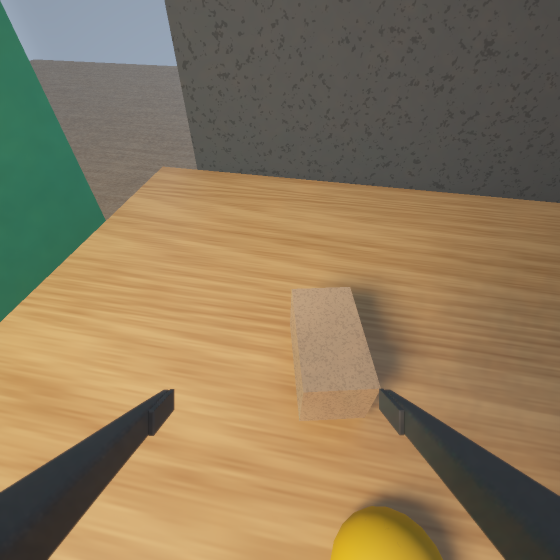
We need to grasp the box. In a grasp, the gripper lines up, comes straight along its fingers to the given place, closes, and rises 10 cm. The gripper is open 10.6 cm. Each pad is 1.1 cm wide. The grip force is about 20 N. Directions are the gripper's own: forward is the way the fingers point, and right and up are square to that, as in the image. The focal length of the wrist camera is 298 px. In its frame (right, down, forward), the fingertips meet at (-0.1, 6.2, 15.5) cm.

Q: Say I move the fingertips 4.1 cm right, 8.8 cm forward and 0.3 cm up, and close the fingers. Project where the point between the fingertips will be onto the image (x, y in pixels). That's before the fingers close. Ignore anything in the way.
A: (327, 351)

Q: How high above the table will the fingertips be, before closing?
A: 3.1 cm

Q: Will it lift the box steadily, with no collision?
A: Yes

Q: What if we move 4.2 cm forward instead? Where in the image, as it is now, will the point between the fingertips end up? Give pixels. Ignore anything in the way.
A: (277, 373)

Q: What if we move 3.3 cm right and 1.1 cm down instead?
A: (339, 420)

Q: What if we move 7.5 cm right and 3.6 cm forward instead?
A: (393, 376)

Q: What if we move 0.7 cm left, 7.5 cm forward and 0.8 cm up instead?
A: (267, 349)

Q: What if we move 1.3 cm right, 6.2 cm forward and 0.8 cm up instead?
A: (295, 353)

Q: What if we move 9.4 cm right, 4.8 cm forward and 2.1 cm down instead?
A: (414, 401)

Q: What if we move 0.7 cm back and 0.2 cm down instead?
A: (277, 408)

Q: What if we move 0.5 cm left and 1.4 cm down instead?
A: (268, 425)
